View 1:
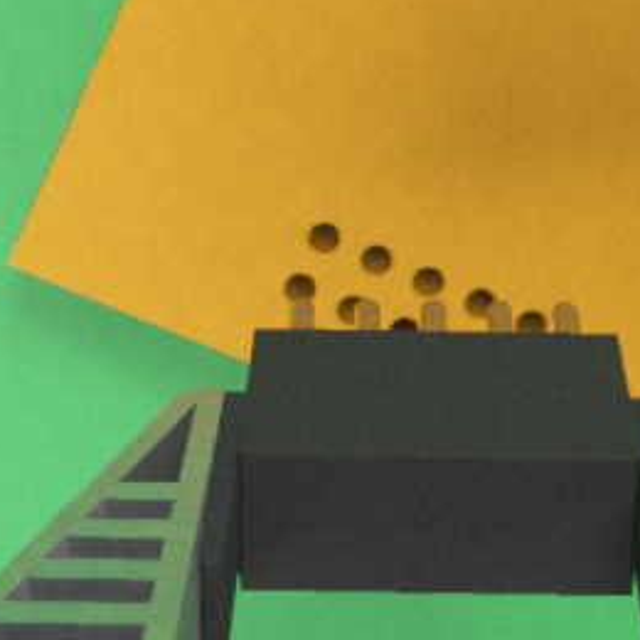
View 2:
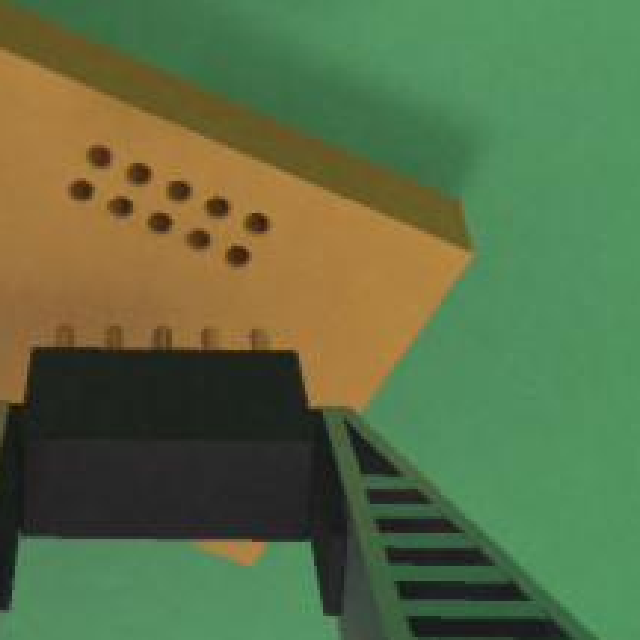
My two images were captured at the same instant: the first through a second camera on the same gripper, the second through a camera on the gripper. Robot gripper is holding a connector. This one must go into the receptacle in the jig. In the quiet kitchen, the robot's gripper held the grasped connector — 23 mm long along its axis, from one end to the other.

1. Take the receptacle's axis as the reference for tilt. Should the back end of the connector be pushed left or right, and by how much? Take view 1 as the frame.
Right, 5°
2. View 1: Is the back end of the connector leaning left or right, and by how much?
Left, 5°
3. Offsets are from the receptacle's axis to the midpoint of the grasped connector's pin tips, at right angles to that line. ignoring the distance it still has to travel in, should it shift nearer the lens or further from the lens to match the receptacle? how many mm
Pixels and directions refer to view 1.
further from the lens, 5.4 mm
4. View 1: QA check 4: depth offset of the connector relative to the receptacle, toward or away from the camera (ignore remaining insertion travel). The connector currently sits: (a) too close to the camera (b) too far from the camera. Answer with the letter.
a
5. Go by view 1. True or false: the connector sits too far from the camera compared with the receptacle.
False
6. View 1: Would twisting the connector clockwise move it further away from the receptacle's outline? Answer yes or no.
No
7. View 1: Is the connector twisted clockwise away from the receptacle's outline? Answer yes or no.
No
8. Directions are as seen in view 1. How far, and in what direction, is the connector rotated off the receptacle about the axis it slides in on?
24 degrees counterclockwise
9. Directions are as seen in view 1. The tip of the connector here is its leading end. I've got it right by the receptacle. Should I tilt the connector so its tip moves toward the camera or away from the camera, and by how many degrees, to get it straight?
Tip away from the camera, 8°
